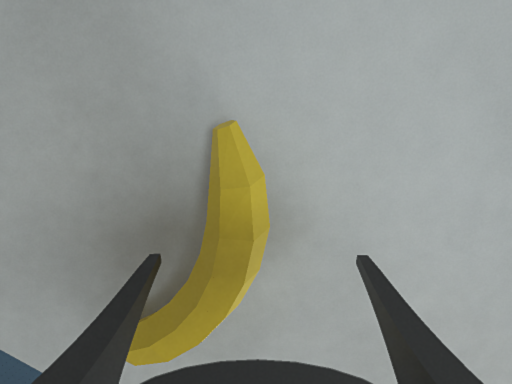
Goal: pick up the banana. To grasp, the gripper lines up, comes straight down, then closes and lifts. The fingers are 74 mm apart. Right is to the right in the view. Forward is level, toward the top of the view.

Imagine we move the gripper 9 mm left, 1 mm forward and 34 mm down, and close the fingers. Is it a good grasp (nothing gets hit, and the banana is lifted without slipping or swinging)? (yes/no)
yes

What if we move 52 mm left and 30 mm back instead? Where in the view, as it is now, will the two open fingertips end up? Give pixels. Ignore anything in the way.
(49, 312) and (223, 313)

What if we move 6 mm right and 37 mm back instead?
(186, 324) and (358, 326)

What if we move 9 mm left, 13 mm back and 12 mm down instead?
(153, 263) and (324, 264)

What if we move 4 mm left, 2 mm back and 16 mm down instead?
(163, 236) and (336, 237)

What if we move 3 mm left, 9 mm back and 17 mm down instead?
(167, 249) and (335, 250)

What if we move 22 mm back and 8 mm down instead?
(173, 286) and (344, 287)
